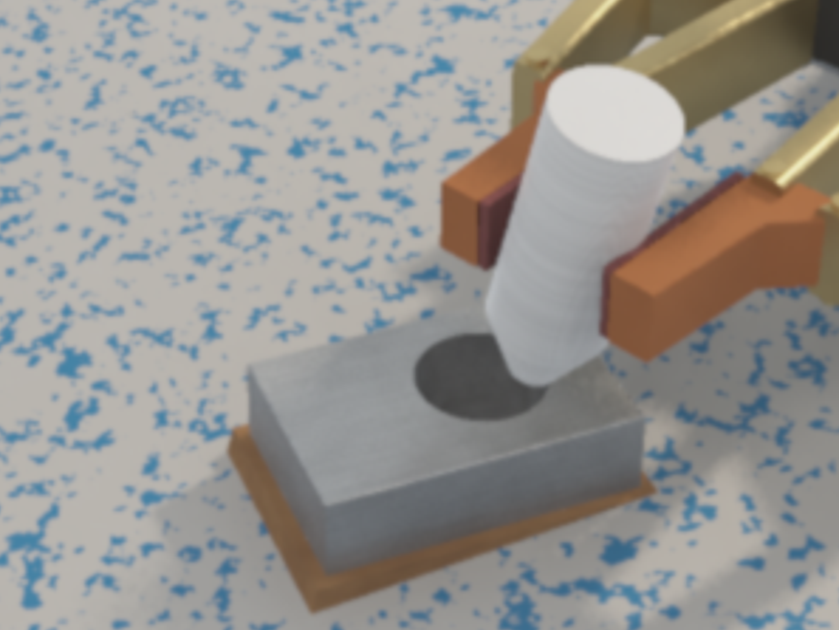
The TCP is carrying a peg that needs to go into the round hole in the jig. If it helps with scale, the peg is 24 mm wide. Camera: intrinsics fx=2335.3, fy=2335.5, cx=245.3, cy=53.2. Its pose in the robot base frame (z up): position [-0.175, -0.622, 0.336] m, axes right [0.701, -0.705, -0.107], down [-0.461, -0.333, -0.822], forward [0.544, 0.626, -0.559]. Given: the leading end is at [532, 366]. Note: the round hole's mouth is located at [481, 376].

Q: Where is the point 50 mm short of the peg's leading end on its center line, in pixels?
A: [593, 180]
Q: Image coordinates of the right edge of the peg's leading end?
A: [557, 370]
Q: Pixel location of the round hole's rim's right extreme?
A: [549, 379]
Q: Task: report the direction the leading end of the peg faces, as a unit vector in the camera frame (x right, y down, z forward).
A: [-0.14, 0.75, 0.65]
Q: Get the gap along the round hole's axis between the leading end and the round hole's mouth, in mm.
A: 11.8 mm
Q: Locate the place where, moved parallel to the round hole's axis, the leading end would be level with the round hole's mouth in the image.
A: [530, 413]
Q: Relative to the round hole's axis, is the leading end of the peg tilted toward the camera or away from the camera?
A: Away
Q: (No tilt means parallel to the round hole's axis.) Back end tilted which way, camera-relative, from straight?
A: Toward the camera.
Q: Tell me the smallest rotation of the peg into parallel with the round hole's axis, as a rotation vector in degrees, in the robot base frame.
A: [-13, -1, 1]
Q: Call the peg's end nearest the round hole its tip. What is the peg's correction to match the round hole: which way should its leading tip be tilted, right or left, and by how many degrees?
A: Right, 10.5 degrees
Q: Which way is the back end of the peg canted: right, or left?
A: It's canted right.
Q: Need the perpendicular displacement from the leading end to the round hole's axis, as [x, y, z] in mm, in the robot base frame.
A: [1.9, 14.0, 0.3]
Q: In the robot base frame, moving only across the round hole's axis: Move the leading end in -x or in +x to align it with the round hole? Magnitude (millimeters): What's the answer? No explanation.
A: +x, 1.9 mm
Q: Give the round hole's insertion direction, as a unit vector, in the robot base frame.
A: [-0.07, 0.03, -1.00]
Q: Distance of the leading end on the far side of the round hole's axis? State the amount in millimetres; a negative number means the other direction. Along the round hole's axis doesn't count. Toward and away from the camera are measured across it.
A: -10.2
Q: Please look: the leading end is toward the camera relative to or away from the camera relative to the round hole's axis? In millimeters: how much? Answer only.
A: Toward, 10.2 mm
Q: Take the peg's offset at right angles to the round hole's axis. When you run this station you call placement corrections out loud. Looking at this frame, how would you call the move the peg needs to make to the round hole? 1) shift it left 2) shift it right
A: 1
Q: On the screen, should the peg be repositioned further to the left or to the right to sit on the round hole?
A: It should be repositioned further to the left.
